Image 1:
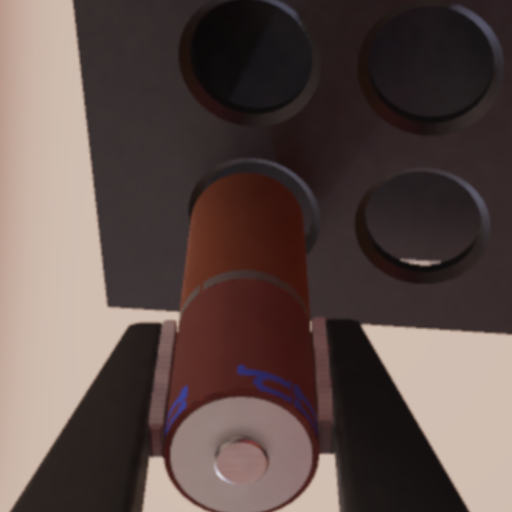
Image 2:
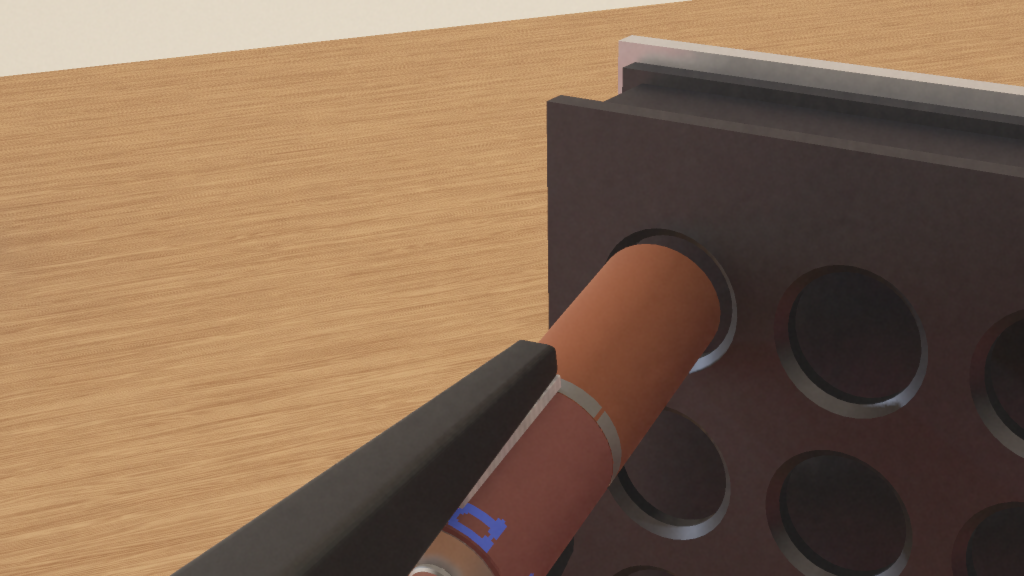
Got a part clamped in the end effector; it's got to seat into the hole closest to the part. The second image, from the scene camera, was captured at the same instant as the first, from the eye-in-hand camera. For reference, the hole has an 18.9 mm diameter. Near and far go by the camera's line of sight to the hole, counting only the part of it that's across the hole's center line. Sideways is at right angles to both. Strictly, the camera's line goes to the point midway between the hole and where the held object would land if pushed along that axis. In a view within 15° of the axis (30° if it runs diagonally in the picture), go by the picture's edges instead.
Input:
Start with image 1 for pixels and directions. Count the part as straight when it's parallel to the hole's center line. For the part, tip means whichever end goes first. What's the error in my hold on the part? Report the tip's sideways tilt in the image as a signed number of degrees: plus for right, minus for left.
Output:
-7°
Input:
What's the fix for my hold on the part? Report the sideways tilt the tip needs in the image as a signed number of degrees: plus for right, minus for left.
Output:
7°
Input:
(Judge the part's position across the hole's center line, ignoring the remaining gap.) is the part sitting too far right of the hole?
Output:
no
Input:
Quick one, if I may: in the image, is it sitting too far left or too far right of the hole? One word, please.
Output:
left
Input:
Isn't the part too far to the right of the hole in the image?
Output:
No
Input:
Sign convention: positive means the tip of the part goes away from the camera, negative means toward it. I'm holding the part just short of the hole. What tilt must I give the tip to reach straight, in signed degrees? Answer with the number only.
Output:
-9
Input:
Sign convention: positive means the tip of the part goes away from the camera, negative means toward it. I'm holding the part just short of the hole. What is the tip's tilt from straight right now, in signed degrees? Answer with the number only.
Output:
9
